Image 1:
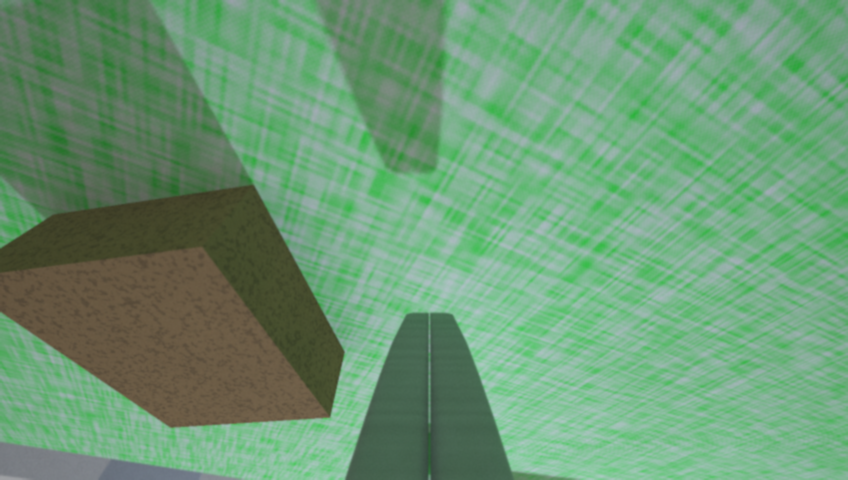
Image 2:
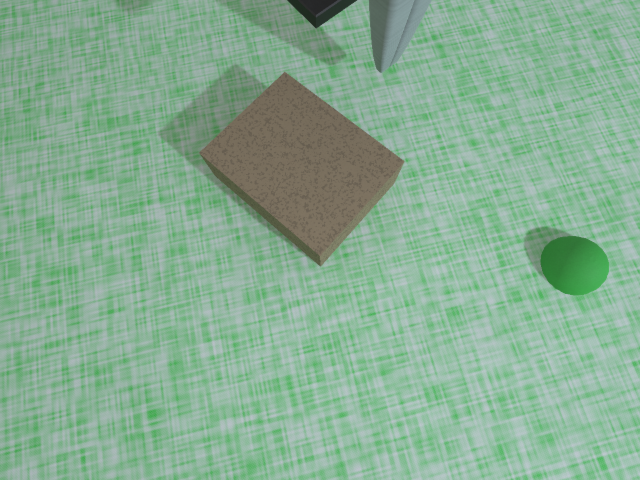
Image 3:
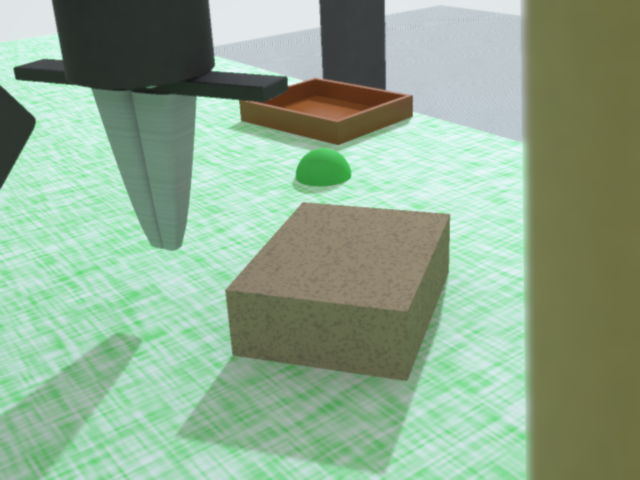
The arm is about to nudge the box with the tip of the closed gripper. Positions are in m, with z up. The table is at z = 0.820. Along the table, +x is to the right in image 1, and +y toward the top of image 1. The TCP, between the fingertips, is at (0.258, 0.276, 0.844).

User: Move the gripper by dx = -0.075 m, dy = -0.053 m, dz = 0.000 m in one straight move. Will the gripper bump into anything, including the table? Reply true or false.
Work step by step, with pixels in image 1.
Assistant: Path of the gripper's tip: (429, 316) to (247, 396)
Height above the table: 0.024 m to 0.024 m
After 0.044 m, a finger hits the box at (301, 380).
Answer: true
